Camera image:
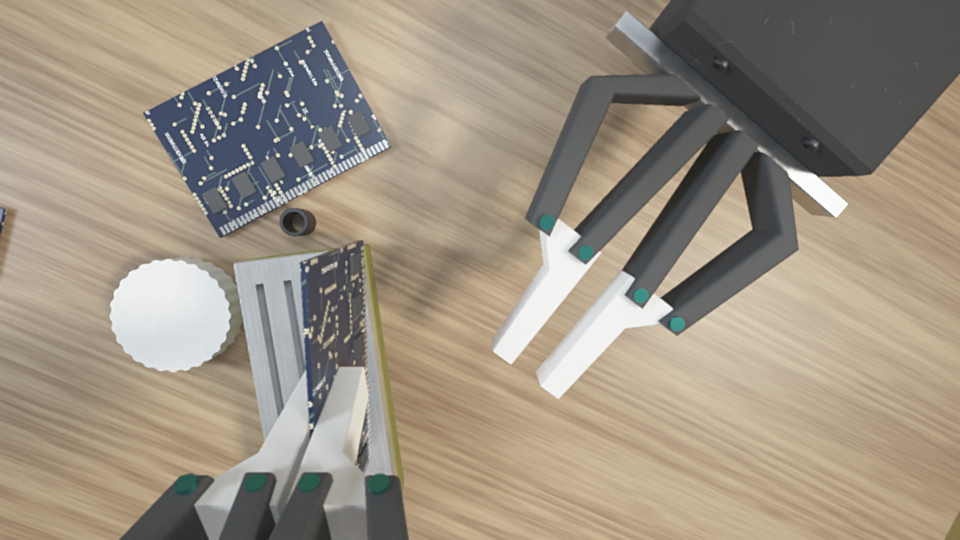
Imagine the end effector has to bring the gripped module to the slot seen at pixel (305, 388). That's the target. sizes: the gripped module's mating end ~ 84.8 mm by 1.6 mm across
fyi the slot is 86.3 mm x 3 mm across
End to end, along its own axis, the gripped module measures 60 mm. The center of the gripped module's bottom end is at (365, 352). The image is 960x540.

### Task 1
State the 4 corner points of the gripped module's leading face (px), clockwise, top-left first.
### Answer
(359, 245), (363, 245), (371, 452), (367, 452)
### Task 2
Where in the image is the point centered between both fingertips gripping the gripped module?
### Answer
(338, 382)
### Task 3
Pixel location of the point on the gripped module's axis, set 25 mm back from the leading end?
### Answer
(348, 376)
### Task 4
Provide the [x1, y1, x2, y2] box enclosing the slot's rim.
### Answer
[283, 281, 325, 491]
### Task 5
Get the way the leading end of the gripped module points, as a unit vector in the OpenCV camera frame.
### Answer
[-0.01, -0.15, 0.99]
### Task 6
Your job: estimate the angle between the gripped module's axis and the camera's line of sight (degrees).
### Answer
22
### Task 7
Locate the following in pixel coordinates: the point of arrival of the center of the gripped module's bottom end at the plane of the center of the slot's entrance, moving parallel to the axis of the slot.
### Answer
(368, 346)
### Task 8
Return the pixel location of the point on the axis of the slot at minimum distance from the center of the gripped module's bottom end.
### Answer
(298, 396)
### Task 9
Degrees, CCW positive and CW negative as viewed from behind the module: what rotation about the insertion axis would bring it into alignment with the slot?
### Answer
7°
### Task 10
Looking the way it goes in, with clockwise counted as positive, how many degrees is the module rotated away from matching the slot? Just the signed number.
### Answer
+7
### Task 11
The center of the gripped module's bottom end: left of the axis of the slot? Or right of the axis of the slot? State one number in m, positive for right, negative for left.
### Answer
0.0247
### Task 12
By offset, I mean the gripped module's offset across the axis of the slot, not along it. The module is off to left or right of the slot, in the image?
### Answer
Right
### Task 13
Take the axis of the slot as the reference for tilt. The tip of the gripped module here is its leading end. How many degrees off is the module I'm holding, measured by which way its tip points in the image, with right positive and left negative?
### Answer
5°
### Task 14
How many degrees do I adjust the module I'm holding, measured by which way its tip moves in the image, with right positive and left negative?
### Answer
-5°
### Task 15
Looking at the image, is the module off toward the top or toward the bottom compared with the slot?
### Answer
It's off toward the top of the image.
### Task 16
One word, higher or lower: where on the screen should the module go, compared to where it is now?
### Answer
lower
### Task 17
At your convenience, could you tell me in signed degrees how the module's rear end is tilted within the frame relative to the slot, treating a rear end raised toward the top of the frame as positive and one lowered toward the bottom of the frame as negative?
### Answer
-4°
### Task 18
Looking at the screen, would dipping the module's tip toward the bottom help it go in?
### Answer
Yes
